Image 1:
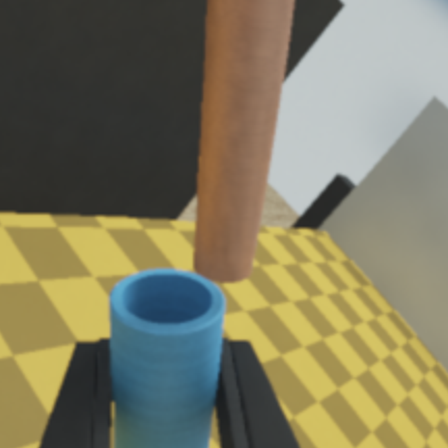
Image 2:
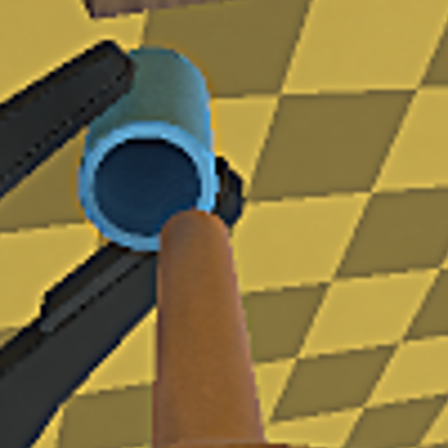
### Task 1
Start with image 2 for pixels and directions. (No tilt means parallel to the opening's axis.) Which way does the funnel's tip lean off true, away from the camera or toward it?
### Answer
Toward

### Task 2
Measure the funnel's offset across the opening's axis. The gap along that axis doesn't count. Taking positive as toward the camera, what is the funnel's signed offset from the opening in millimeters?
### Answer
-5 mm

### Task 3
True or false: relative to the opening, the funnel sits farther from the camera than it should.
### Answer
True

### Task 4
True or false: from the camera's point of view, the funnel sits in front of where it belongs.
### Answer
False

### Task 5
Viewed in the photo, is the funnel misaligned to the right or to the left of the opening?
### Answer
Right

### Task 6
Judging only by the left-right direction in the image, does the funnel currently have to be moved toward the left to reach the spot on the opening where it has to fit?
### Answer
Yes
